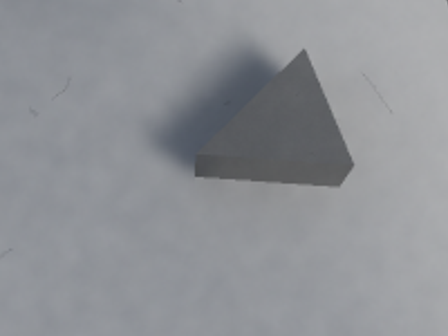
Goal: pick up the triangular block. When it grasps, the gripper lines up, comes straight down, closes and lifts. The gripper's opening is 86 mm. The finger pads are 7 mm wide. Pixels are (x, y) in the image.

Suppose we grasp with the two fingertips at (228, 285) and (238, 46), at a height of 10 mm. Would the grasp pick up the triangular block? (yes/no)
yes
